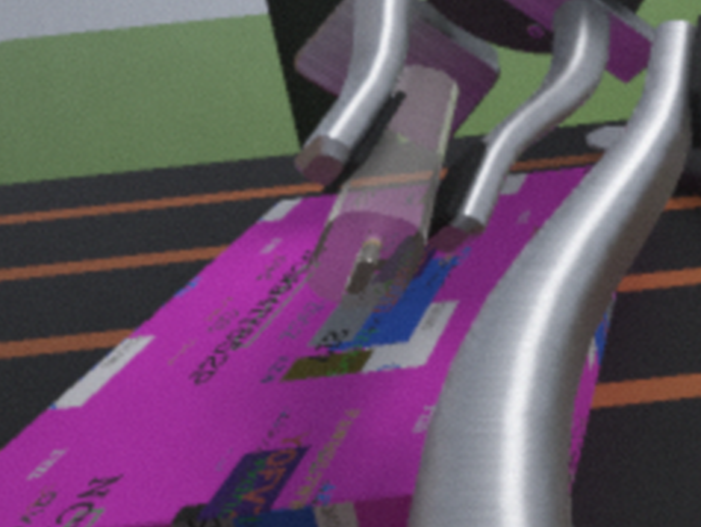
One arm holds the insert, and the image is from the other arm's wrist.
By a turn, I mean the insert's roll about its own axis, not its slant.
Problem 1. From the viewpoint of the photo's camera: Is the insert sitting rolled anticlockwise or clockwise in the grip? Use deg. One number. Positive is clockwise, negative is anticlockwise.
-15.8

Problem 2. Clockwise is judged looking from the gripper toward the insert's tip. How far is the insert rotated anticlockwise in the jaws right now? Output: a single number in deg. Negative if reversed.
-15.8

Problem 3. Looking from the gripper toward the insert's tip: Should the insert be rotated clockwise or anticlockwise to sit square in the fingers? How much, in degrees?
15.8° anticlockwise
